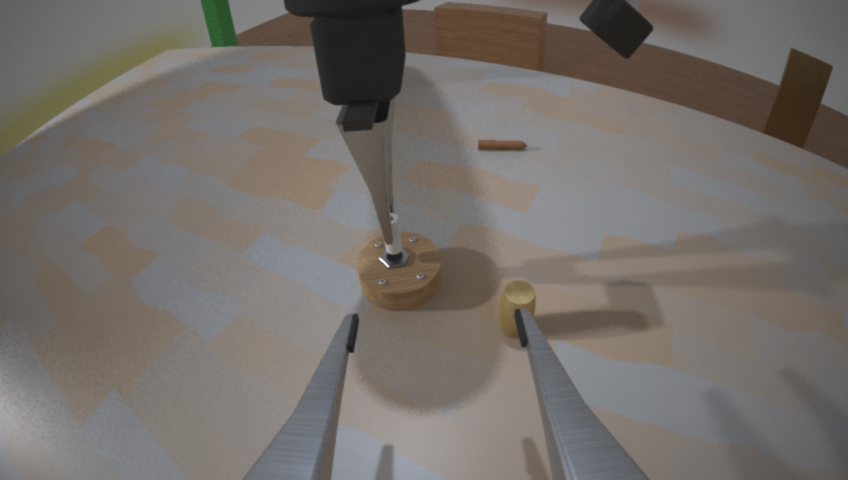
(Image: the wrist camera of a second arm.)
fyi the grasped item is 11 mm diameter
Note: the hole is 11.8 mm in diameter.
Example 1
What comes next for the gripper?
It's lined up and straight, so push it straight in.
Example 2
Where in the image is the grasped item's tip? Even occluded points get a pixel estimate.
(394,248)
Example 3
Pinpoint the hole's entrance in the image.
(394,255)
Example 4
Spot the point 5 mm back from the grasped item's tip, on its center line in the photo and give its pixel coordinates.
(393,243)
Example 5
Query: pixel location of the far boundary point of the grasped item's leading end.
(393,243)
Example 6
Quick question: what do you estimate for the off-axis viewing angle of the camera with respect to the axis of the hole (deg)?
44.8°
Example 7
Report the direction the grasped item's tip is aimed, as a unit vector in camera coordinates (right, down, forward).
[0.05, 0.72, 0.69]
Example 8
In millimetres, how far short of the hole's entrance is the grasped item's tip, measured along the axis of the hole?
7.0 mm
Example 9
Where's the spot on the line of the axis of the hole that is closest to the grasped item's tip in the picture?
(393,248)
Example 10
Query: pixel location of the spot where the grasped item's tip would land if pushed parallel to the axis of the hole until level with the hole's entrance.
(395,255)
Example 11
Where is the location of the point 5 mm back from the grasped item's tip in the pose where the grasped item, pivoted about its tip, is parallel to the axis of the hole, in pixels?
(393,243)
